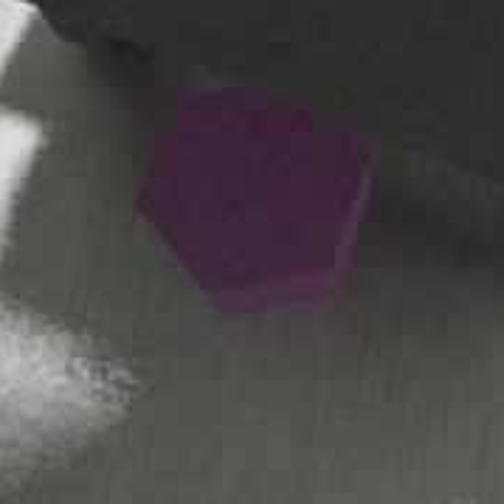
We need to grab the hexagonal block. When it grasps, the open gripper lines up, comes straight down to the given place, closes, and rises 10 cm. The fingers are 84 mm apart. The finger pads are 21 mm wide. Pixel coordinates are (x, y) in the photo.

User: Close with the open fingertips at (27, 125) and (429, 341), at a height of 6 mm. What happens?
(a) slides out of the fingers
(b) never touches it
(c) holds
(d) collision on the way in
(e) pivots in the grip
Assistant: c
